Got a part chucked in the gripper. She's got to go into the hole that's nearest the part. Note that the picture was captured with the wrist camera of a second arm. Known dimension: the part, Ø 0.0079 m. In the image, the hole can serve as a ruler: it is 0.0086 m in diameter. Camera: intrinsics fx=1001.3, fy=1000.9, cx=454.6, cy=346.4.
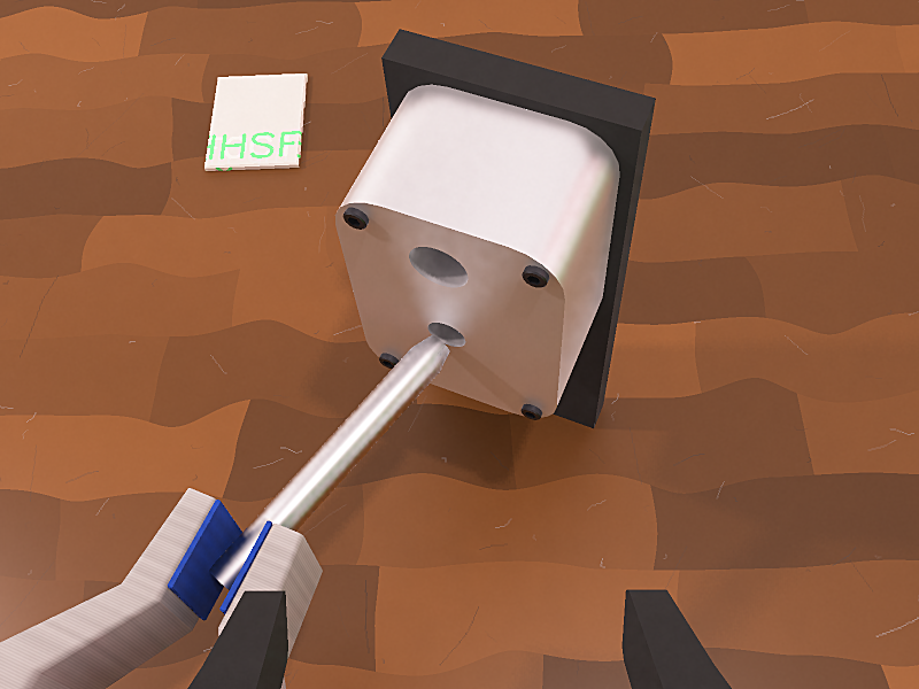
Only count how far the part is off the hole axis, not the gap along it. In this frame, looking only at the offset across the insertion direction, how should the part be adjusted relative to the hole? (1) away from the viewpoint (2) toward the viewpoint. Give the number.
2
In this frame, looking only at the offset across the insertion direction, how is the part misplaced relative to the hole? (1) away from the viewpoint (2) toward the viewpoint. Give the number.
1
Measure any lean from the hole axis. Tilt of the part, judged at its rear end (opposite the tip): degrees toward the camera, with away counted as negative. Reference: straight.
-13°
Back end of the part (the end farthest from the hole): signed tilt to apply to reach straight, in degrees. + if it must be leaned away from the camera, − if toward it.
-13°
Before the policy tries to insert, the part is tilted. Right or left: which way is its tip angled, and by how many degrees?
Right, 16 degrees
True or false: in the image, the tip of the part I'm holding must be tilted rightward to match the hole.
False
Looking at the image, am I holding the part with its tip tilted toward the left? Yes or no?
No
